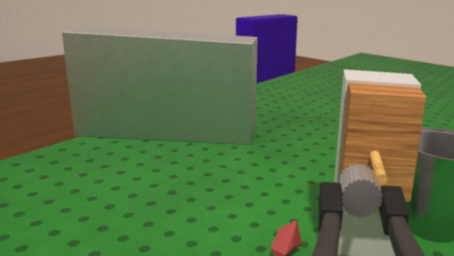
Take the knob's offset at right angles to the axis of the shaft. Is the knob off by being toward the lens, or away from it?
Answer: Toward the lens, 6 mm.
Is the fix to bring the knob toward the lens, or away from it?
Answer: Away from the lens, 6 mm.
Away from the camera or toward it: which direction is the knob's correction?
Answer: Away from the camera.
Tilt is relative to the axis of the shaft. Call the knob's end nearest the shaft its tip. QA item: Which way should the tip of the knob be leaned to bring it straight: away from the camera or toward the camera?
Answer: The tip should be leaned 6° toward the camera.
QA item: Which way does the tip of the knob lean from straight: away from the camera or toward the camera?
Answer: The tip leans 6° away from the camera.
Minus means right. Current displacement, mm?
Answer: 10 mm
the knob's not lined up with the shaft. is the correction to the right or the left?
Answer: to the right
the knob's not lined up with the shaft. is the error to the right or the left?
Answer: to the left
